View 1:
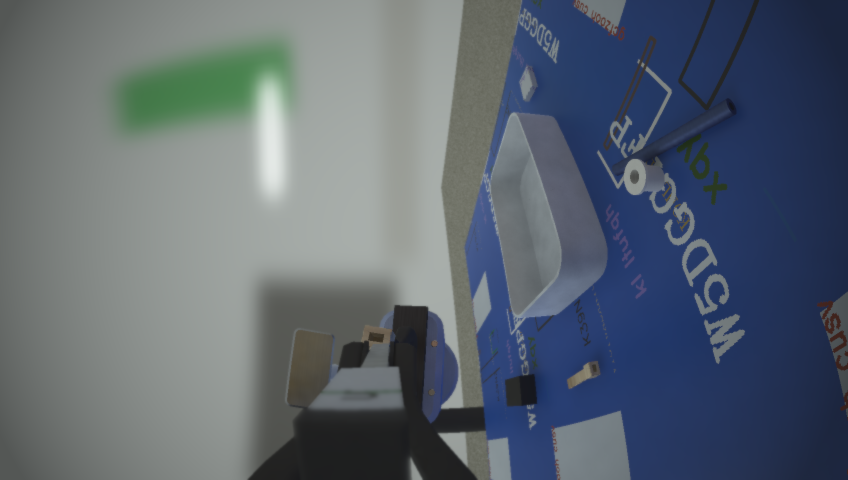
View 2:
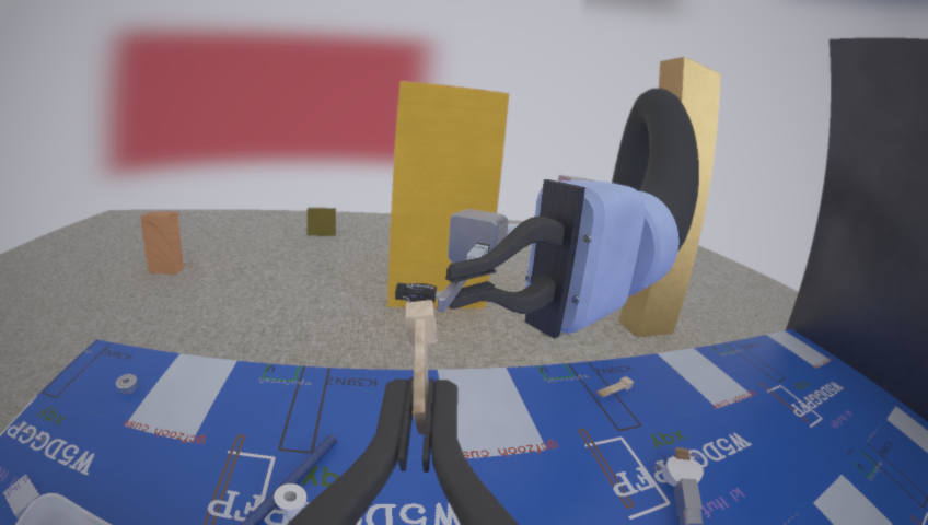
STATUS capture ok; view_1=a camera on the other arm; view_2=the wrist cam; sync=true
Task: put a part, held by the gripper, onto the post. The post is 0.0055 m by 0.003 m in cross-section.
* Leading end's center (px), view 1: [376, 337]
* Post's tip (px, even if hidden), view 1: [381, 347]
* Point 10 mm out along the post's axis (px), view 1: [382, 344]
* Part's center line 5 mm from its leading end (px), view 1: [378, 340]
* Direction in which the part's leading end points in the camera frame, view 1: [-0.11, -0.52, -0.84]
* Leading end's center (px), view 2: [421, 314]
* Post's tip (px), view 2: [440, 305]
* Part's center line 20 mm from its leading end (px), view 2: [421, 354]
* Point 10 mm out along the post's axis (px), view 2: [432, 315]
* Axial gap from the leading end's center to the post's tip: 15.8 mm
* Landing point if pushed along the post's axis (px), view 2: [435, 298]
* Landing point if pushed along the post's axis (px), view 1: [374, 341]

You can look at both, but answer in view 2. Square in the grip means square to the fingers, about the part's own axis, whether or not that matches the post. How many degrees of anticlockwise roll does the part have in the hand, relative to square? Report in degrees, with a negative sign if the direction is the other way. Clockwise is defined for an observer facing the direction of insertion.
+5

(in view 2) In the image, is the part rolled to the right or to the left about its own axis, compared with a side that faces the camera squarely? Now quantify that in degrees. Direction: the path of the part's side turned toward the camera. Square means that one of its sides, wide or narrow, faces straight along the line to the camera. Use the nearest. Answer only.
8 deg left

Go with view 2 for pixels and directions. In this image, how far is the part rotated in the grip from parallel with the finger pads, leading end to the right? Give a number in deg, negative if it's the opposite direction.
-5

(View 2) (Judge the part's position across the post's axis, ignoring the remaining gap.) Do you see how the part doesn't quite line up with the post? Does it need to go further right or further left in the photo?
It needs to go further right.

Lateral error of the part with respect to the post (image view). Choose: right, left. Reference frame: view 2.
Left

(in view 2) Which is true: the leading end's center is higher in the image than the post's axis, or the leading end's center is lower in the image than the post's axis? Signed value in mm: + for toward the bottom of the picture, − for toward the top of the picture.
-2.6

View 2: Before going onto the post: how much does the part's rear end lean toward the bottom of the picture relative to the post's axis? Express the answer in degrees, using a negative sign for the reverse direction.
+11

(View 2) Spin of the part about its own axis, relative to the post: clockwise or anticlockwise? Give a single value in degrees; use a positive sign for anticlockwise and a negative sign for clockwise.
+12

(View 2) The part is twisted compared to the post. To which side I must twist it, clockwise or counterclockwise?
Clockwise

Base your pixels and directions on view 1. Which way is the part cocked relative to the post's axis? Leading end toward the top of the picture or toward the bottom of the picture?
Up

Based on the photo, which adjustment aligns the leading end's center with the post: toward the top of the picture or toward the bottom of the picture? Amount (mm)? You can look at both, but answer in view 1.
2.2 mm down

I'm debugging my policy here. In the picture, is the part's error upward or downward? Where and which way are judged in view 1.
Upward
